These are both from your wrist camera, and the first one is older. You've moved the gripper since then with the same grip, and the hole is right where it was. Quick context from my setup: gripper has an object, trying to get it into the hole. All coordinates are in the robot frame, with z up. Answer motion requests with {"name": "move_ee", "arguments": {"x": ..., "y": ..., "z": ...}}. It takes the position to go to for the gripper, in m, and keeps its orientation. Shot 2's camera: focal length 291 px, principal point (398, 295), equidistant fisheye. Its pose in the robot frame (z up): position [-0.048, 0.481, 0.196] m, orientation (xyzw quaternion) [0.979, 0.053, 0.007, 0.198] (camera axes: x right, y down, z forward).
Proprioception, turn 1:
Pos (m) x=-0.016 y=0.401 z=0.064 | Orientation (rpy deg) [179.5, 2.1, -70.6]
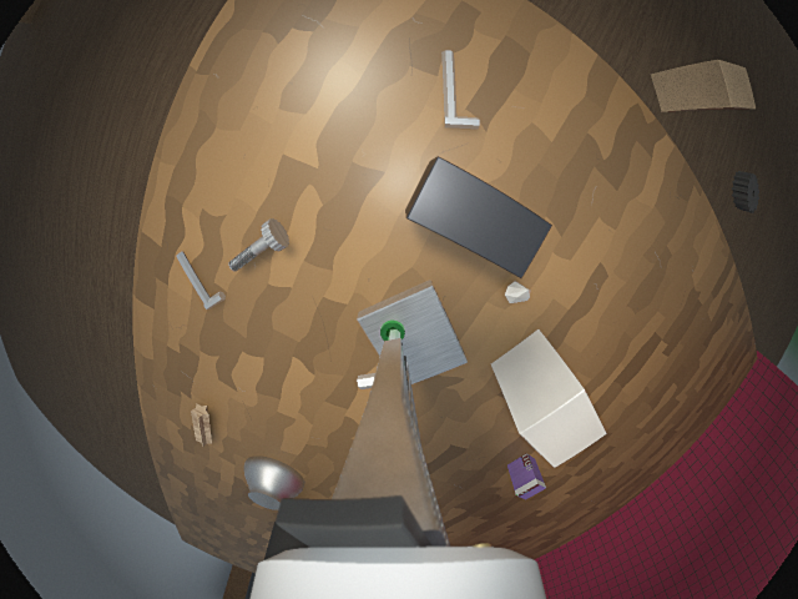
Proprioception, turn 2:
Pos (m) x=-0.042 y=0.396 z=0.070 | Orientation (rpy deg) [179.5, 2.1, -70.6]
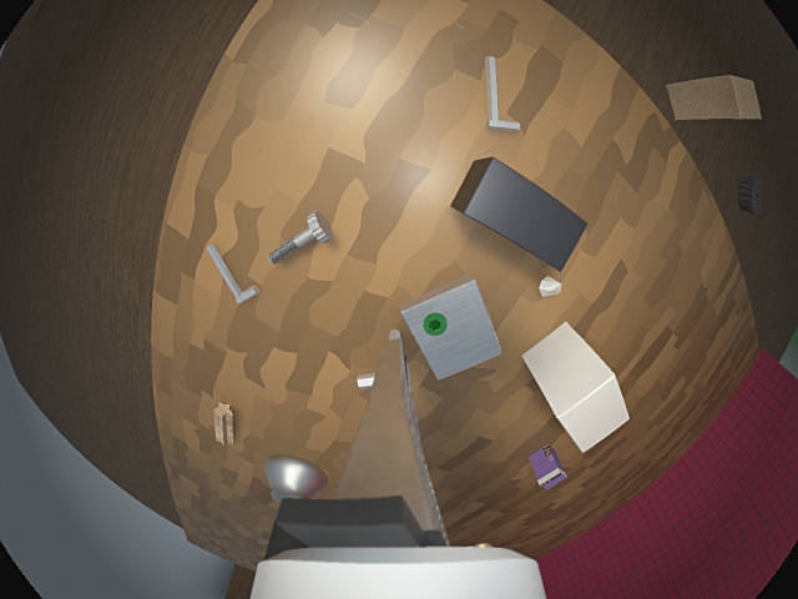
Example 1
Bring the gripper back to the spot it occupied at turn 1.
{"name": "move_ee", "arguments": {"x": -0.016, "y": 0.401, "z": 0.064}}
